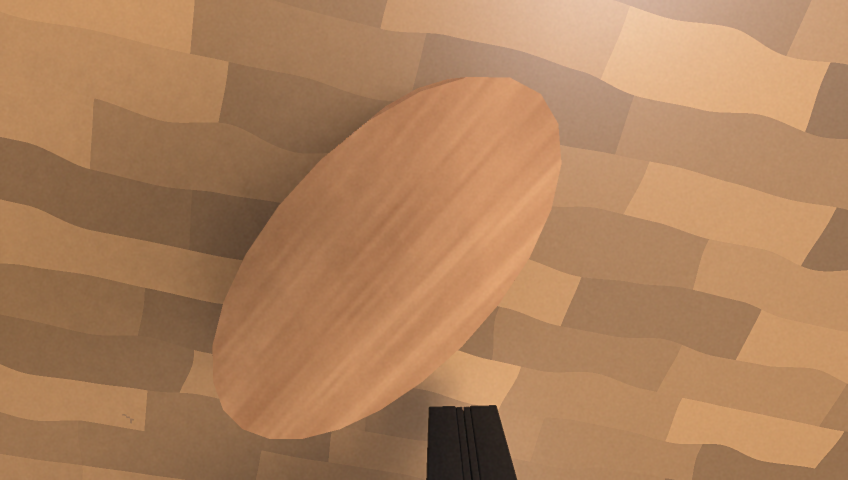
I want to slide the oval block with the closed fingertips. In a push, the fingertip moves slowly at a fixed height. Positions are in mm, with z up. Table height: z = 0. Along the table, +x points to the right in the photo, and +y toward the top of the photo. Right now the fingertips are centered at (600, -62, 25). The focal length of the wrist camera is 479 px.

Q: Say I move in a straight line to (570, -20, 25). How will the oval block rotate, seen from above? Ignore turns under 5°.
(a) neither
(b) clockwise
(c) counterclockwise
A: b

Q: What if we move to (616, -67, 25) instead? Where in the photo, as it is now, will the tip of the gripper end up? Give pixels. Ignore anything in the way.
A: (526, 454)

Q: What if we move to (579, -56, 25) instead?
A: (367, 418)

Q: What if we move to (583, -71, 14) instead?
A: (390, 440)
